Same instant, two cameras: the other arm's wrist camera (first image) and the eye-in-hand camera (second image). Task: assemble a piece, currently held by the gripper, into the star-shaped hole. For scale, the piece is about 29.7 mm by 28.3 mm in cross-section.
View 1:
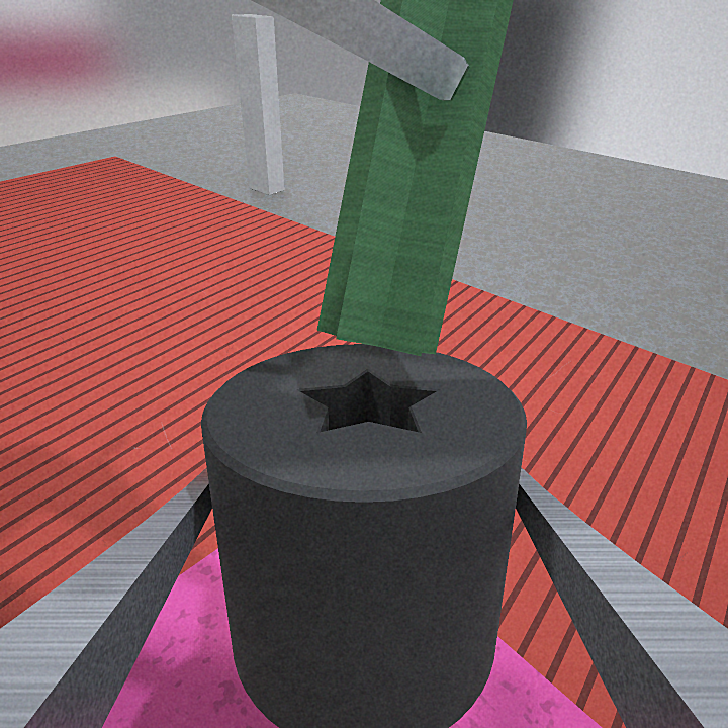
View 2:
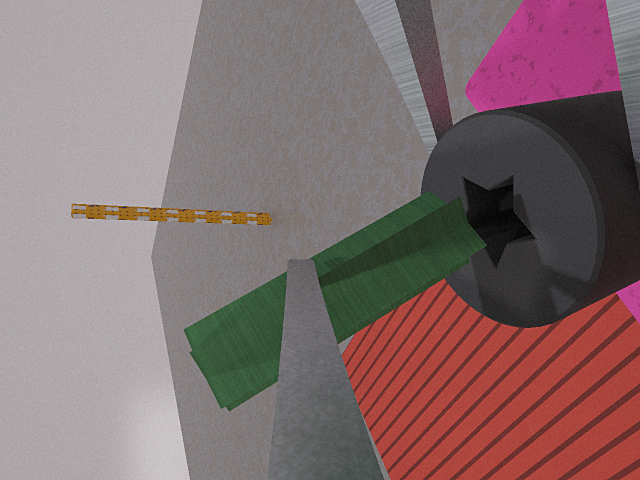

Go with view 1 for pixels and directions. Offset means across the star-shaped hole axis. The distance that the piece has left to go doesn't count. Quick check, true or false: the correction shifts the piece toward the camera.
False
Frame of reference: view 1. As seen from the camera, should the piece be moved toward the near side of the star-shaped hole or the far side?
far
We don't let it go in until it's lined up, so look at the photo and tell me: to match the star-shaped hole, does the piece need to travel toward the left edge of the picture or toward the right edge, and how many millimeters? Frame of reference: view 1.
Toward the left edge, 2.0 mm
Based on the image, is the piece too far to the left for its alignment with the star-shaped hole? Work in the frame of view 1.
No
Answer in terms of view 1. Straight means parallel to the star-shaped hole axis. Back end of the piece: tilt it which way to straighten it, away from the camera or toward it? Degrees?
Toward the camera, 17.0°
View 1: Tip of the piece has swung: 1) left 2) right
1
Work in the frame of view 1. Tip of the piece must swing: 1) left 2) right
2
